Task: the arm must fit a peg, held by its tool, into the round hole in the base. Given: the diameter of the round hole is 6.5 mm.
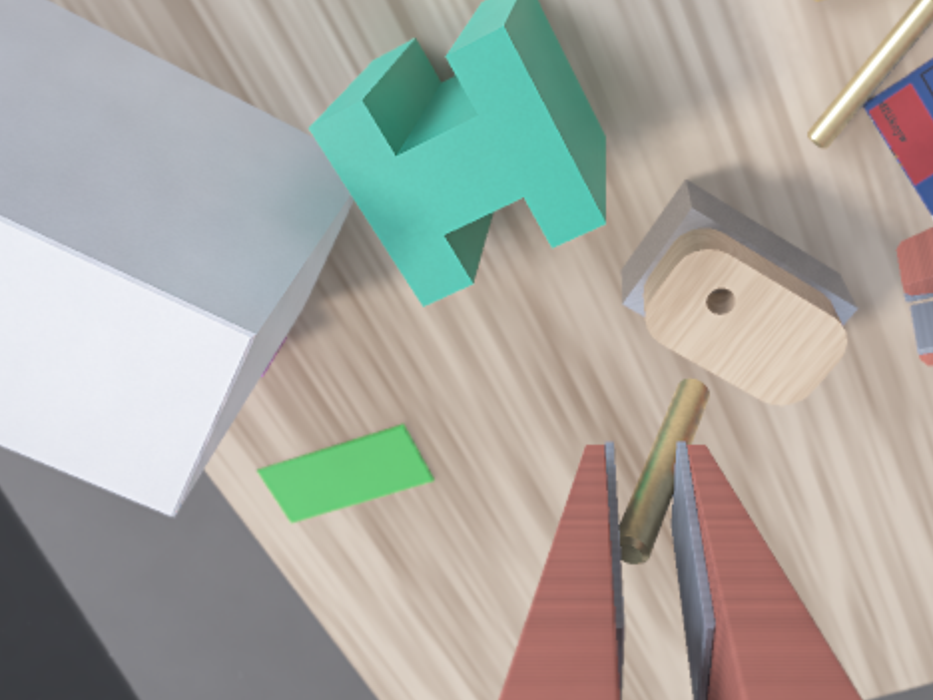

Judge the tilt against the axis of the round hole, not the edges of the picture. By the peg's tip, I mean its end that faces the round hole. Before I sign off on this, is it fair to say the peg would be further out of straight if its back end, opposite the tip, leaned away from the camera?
Yes
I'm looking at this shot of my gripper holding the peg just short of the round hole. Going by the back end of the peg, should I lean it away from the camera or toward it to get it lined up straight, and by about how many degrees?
Toward the camera, 5°
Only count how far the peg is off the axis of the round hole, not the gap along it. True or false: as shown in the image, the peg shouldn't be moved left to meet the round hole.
True
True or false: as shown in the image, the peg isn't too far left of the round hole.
False
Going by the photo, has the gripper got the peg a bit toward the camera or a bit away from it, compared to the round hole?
A bit toward the camera, 6.7 mm.
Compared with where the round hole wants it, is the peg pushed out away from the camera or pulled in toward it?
Pulled in
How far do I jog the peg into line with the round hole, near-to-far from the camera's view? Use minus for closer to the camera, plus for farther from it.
+6.7 mm
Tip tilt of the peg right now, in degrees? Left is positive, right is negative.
-20°
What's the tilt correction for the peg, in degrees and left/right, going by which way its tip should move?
20° left
